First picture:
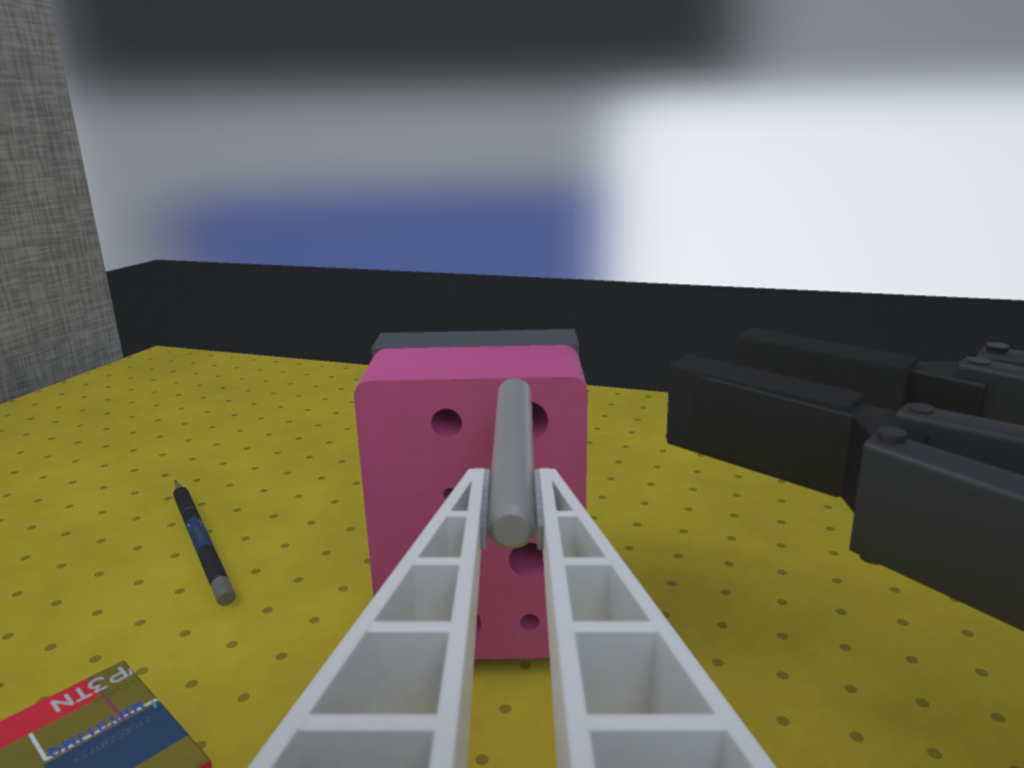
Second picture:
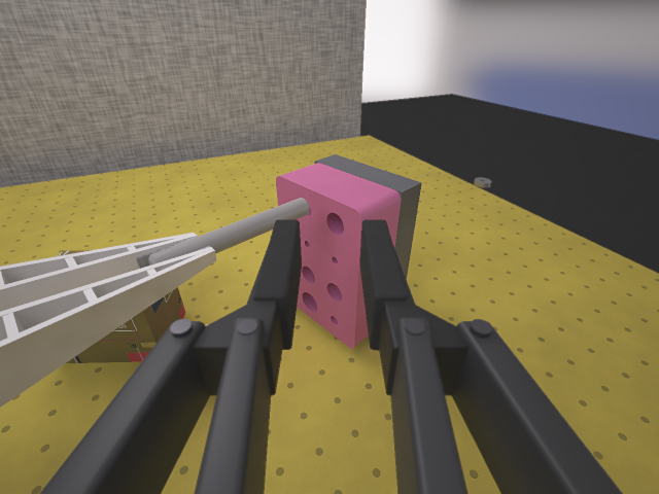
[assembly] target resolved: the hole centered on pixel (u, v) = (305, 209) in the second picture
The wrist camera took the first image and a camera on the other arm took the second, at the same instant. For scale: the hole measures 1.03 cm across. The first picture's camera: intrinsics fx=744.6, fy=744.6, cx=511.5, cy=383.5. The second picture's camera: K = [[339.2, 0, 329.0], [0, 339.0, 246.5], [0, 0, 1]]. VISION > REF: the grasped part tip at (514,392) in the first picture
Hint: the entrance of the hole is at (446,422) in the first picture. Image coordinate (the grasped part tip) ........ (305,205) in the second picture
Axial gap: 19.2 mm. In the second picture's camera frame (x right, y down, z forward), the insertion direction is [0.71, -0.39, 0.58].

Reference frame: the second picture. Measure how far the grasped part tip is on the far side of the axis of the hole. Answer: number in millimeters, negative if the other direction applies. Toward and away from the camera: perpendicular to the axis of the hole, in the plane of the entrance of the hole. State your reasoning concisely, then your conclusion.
The second picture: leading end at (305,205), hole at (305,209)
The first picture: leading end at (514,392), hole at (446,422)
Let g be the gap along the axis, d the offset away from the second picture's camera, and s the offset downward in the second picture
s ≈ -1.9 mm
In the second picture it looks -0.7 mm out along the axis: 0.82 g + 0.57 d = -0.7
In the first picture it looks 18.1 mm across the axis (right is positive): -0.68 d + 0.74 s = 18.1
Solving: g = 19.1 mm, d = -28.7 mm
So: -28.7

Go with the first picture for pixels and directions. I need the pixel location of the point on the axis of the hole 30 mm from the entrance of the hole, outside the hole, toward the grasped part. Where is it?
(438,461)

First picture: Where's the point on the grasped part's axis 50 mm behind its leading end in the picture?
(512,464)

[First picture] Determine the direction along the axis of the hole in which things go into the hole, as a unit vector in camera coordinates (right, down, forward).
[0.00, -0.34, 0.94]

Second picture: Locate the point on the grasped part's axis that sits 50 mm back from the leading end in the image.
(221,239)

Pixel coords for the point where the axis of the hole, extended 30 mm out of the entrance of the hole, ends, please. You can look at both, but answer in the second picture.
(267,225)

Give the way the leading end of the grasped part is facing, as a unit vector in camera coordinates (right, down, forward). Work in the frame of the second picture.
[0.72, -0.38, 0.58]

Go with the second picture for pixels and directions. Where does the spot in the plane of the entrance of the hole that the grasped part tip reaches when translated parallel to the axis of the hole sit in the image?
(330,195)

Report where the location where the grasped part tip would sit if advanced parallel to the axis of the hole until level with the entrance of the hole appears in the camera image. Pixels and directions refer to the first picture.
(514,371)

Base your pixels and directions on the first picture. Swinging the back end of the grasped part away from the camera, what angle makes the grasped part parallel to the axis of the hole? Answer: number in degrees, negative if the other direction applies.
0
